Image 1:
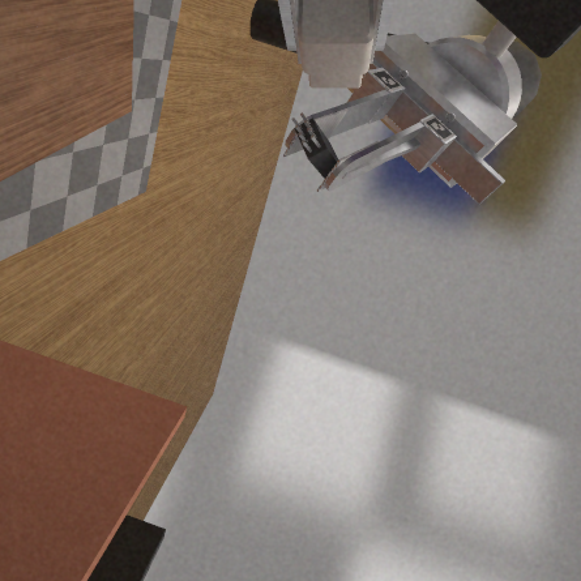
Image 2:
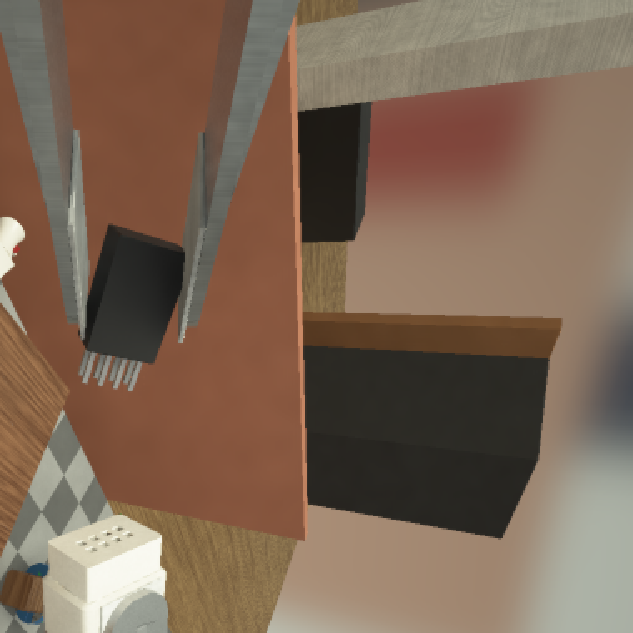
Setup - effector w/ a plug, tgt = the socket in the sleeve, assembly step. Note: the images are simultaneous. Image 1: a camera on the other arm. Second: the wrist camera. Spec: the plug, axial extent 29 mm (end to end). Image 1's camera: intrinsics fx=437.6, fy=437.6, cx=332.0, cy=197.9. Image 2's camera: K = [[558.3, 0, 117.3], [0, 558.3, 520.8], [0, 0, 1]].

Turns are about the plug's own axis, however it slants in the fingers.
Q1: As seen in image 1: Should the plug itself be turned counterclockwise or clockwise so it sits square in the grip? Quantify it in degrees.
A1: counterclockwise, 18°

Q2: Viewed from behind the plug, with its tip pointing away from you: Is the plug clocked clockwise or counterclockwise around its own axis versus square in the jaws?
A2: counterclockwise

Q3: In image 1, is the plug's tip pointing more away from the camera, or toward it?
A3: toward

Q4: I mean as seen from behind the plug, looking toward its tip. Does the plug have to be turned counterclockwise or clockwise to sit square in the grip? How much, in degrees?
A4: clockwise, 18°
